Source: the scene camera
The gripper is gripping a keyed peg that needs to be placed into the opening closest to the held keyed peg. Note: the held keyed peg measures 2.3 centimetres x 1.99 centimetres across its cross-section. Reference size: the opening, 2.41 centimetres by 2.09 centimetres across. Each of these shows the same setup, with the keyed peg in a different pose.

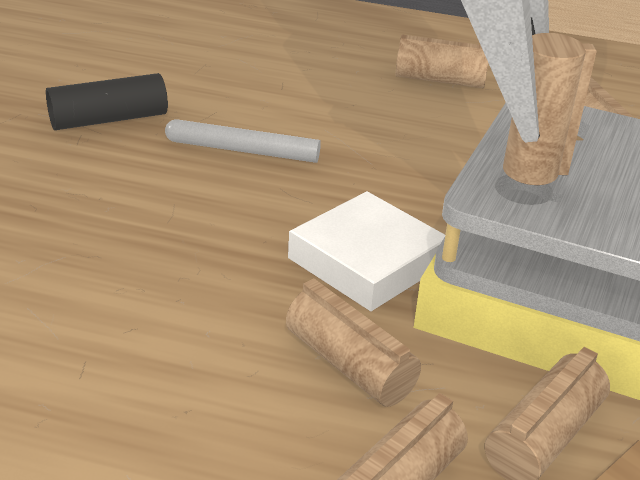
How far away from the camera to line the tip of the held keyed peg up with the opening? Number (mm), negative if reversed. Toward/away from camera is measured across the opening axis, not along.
-5.3
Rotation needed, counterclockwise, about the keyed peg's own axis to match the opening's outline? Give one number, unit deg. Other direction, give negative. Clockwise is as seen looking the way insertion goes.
-24
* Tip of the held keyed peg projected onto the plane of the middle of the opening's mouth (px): (528, 182)
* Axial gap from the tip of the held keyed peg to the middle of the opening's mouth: 4.8 mm

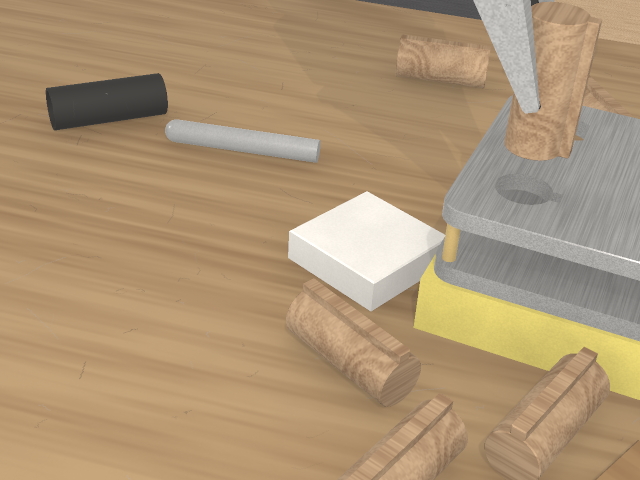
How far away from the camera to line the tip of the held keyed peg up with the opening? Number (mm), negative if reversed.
0.0
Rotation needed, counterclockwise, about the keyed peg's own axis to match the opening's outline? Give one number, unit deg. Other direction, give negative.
0
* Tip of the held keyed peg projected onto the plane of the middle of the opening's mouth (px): (523, 188)
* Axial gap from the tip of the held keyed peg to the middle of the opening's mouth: 17.3 mm

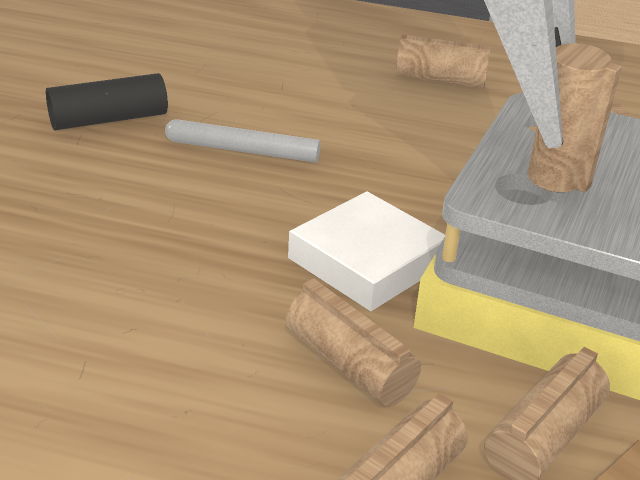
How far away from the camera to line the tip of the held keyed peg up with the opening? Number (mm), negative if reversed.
-11.2
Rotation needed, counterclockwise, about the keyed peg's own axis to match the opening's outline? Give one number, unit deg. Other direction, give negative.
11
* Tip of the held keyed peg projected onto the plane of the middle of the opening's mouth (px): (554, 178)
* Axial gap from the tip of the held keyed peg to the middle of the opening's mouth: 0.7 mm

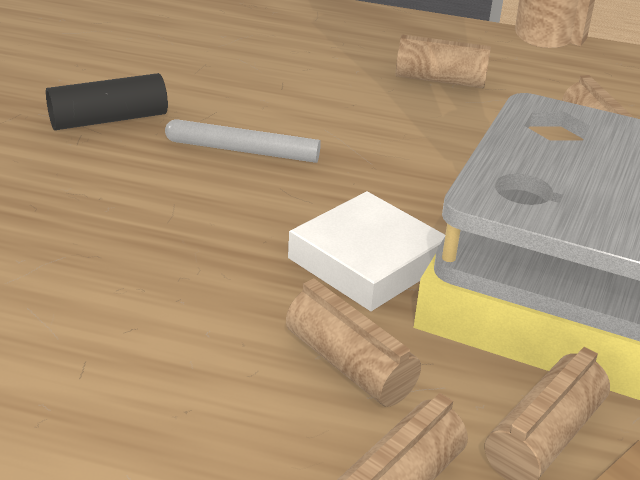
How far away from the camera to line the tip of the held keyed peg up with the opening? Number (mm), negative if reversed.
-0.7
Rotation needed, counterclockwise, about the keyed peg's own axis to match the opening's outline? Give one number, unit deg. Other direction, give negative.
9
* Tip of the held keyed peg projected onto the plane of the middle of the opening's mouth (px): (514, 186)
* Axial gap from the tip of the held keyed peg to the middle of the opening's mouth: 59.2 mm

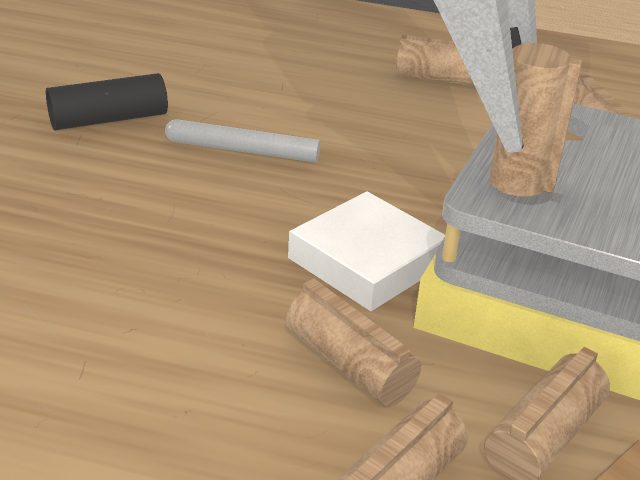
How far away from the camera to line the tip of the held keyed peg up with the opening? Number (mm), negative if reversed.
1.9
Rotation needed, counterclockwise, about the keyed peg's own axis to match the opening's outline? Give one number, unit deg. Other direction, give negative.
-5
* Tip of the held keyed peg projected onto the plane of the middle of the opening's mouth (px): (515, 190)
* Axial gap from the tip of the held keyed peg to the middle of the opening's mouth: 3.2 mm

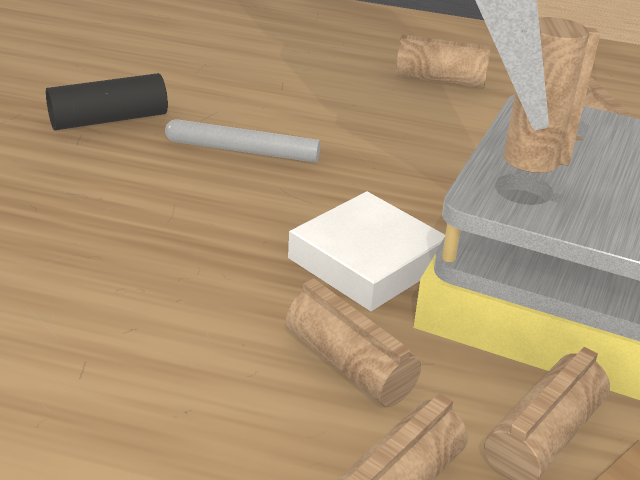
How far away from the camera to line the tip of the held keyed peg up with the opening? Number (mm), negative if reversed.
-2.5
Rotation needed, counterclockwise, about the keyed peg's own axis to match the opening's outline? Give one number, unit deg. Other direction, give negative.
-23
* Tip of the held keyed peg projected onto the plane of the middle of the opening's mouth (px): (525, 185)
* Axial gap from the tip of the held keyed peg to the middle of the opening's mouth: 10.7 mm

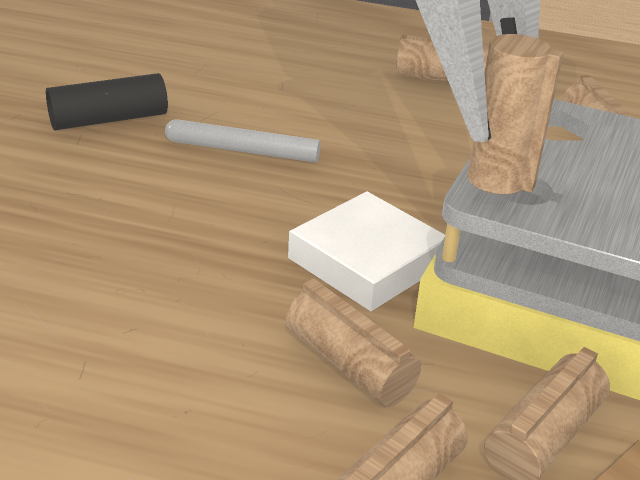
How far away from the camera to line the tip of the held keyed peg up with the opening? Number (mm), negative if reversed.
13.7
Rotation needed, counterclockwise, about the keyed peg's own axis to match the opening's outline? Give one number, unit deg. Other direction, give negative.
1
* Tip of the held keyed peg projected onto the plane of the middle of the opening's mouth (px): (491, 203)
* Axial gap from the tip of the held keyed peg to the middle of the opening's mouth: 9.5 mm

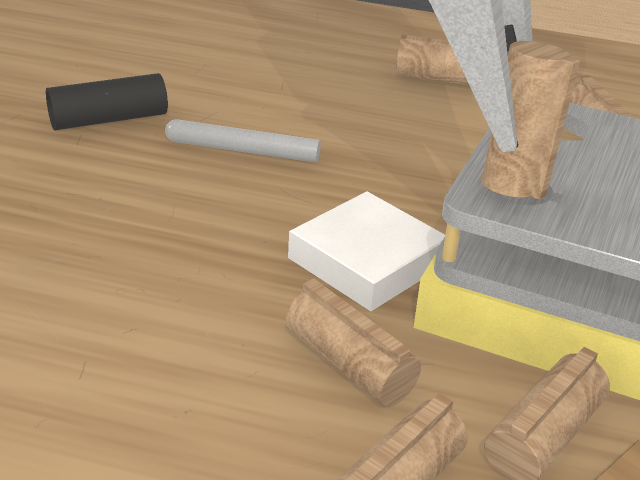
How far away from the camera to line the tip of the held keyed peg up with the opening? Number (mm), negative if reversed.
8.3
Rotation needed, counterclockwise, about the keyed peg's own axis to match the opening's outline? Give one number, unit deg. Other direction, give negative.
14
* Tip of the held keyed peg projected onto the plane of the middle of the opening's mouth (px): (506, 197)
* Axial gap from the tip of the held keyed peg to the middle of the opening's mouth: 5.1 mm
